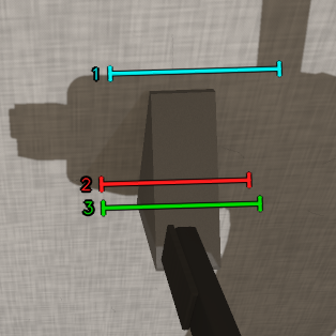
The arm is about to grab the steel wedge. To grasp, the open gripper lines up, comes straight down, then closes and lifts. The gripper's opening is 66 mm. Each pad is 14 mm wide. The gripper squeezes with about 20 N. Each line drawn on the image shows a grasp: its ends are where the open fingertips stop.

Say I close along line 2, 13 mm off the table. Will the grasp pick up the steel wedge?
Yes.
